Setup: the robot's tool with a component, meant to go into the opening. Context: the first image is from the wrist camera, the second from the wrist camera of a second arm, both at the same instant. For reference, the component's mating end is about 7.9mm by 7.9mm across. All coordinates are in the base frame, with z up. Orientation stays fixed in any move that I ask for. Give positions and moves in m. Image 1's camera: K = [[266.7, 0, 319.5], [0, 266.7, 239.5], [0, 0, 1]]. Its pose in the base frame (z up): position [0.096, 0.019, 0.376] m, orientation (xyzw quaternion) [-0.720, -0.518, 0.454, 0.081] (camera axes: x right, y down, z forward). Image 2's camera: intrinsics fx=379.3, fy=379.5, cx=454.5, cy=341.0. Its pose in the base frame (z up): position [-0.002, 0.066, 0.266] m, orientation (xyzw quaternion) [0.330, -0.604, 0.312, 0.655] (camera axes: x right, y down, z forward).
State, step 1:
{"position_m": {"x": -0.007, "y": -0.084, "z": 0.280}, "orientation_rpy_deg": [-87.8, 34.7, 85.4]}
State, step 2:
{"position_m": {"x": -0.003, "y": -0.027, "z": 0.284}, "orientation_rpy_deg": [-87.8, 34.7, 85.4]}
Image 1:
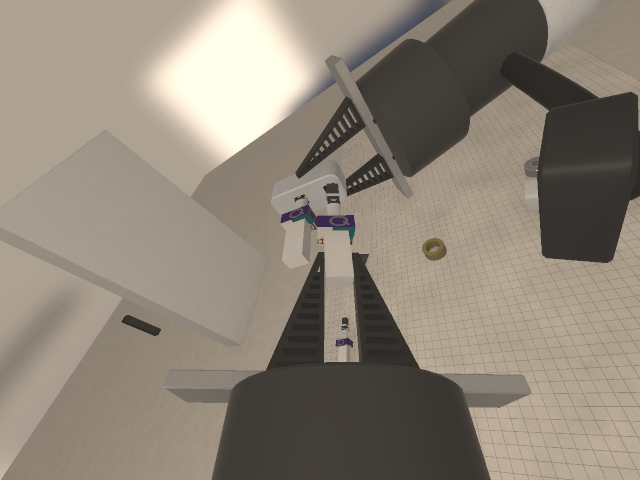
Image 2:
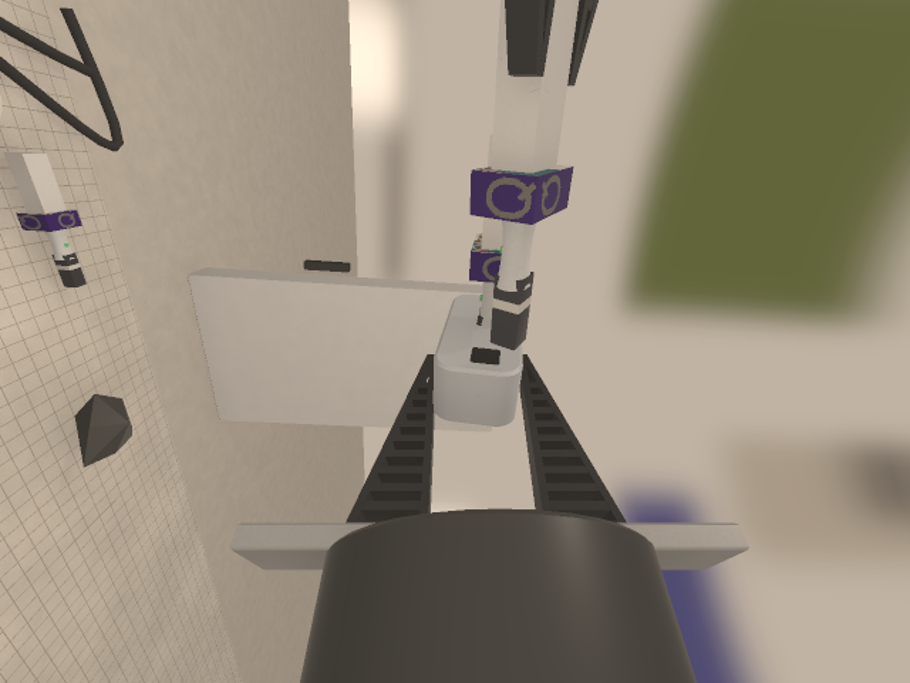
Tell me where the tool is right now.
{"x": -0.003, "y": -0.027, "z": 0.284}
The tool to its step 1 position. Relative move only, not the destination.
{"x": -0.004, "y": -0.057, "z": -0.004}
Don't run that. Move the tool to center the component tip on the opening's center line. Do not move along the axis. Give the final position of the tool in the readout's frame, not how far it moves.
{"x": -0.004, "y": -0.032, "z": 0.279}
